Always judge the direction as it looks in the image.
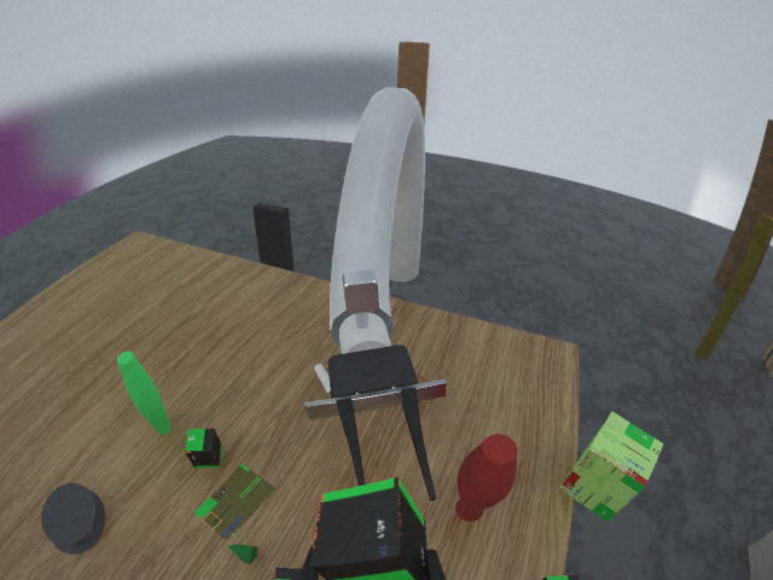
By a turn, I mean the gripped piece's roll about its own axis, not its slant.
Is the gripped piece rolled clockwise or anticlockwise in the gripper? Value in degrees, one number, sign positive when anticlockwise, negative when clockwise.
24
